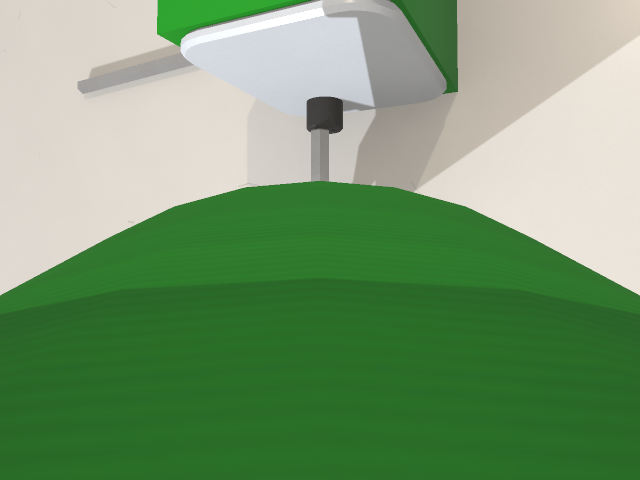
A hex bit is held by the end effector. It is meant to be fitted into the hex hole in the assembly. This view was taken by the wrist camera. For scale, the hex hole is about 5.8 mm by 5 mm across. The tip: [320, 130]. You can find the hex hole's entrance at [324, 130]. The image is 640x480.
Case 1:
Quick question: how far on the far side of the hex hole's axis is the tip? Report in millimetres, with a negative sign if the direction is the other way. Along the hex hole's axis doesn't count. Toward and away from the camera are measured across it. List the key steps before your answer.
Tip at [320, 130], hex hole at [324, 130]
Gap along the axis ≈ 1.1 mm
Pushed straight in, it lands at [320, 126]
Its miss has a component of 3.7 px closer to the camera
Scale that way ≈ 0.97 px/mm
Offset = 3.7 / 0.97 = 3.8 mm
=> -3.8

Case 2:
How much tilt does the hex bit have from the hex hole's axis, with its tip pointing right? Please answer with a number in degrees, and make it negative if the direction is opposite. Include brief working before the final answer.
Tip at [320, 130]
10 mm back along its center line: [320, 168]
If it were straight, that would be at [320, 168]
The difference has a component of 0.0 px right
At about 3.82 px/mm, that's 0.0 / 3.82 = 0.0 mm
Its back end leans asin(0.0 / 10) = 0° that way
=> 0

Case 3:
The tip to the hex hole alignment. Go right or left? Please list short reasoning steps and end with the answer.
Tip at [320, 130], hex hole at [324, 130]
Gap along the axis ≈ 1.1 mm
Pushed straight in, it lands at [320, 126]
Its miss has a component of 4.7 px left
Scale that way ≈ 3.75 px/mm
Offset = 4.7 / 3.75 = 1.3 mm
=> right
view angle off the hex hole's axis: 75 degrees
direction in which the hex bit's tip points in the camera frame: [0.00, -1.00, 0.04]
